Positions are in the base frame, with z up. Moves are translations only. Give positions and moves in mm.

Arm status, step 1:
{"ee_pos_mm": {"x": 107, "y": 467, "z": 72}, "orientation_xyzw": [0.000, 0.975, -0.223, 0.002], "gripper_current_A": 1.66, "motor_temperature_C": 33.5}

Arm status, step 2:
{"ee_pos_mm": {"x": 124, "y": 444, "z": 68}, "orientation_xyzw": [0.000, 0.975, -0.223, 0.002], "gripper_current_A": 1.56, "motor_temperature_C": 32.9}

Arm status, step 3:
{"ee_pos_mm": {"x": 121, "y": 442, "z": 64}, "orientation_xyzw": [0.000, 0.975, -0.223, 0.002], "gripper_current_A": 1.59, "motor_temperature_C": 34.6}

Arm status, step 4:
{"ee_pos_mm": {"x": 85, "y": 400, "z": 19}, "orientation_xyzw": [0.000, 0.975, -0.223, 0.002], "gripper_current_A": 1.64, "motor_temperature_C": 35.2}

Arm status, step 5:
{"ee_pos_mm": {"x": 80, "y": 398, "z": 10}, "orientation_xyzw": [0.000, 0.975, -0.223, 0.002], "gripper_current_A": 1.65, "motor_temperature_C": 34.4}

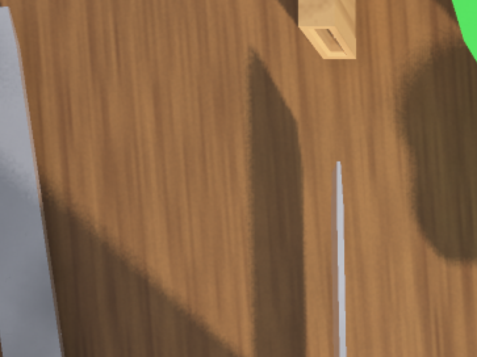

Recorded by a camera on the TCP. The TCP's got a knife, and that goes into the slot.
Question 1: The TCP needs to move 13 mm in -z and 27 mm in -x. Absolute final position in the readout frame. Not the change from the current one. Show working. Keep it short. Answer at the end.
Now at {"x": 80, "y": 398, "z": 10}
Move by {"x": -27, "y": 0, "z": -13}
x: 80 - 27 = 53
y: 398 + 0 = 398
z: 10 - 13 = -3
=> {"x": 53, "y": 398, "z": -3}
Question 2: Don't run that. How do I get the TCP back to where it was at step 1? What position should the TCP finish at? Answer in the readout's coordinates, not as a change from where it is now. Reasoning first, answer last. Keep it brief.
Now at {"x": 80, "y": 398, "z": 10}
Move by {"x": 27, "y": 69, "z": 62}
x: 80 + 27 = 107
y: 398 + 69 = 467
z: 10 + 62 = 72
=> {"x": 107, "y": 467, "z": 72}
